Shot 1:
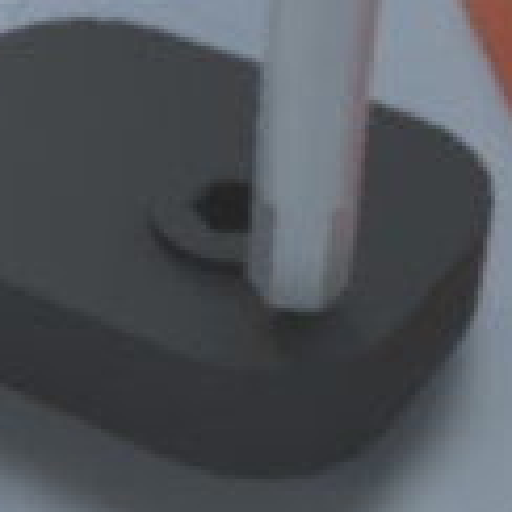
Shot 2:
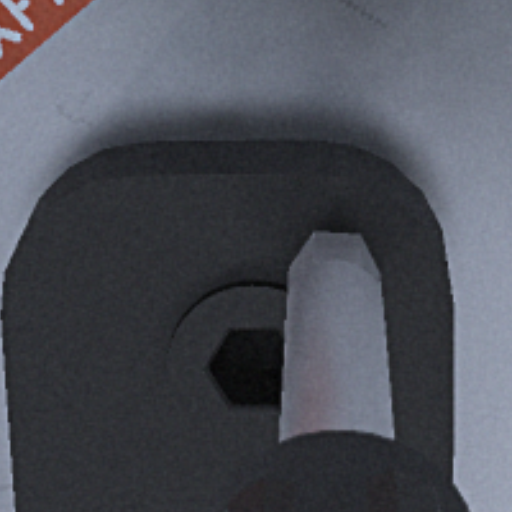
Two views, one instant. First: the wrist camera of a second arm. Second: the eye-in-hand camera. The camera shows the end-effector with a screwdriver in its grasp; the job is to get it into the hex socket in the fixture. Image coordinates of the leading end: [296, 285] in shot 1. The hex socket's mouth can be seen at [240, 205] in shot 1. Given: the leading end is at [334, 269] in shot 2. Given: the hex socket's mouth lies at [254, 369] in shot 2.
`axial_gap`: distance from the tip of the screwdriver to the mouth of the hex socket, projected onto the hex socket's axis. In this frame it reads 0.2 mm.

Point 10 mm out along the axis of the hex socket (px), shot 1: [247, 104]
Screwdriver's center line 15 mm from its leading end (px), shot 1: [311, 129]
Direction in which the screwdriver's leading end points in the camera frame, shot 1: [0.01, 0.78, 0.63]
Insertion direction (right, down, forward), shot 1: [0.02, 0.78, 0.62]
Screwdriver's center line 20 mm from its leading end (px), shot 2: [335, 347]
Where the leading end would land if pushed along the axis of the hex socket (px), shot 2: [334, 268]
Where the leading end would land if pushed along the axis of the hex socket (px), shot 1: [296, 287]
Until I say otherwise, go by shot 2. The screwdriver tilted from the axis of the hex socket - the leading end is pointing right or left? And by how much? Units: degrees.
0°
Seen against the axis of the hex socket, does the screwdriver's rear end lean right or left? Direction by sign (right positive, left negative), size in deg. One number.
0
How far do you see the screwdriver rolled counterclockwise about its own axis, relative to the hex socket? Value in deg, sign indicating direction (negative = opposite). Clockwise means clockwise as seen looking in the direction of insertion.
-5
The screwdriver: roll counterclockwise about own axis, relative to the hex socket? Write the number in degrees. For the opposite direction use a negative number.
-5
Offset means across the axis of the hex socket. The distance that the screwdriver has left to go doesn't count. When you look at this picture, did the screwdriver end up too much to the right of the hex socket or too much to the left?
right
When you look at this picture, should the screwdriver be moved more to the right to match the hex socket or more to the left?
left
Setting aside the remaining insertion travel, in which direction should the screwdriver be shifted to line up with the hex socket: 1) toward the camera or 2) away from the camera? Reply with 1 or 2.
2
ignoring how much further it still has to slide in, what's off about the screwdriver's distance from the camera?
it's too close
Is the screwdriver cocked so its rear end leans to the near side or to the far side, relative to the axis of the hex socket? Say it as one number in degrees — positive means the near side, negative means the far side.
1
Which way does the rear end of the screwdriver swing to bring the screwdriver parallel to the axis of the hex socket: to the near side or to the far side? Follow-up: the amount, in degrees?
1° to the far side
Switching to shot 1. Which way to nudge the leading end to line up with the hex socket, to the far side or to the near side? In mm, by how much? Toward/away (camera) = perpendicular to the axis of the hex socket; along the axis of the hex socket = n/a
10 mm to the far side
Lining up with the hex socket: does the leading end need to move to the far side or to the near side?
Far side
